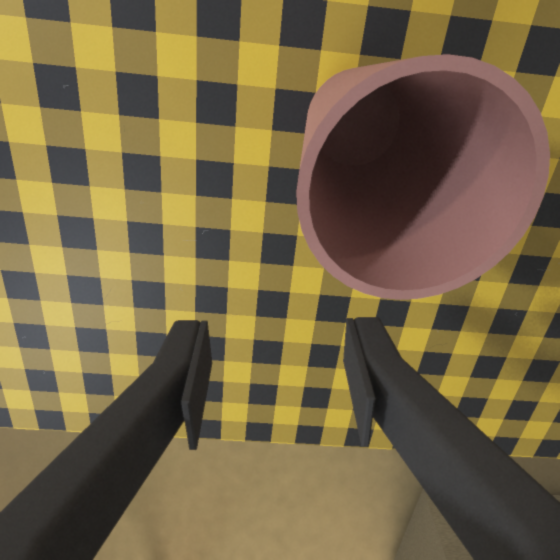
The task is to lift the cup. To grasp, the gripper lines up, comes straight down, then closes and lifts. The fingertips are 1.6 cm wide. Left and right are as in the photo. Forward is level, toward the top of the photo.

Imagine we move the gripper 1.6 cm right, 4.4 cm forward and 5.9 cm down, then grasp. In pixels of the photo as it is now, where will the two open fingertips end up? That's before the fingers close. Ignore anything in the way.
(264, 142) and (373, 140)

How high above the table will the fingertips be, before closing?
6.9 cm

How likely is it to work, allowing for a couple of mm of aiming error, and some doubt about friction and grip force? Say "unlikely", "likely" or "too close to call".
likely
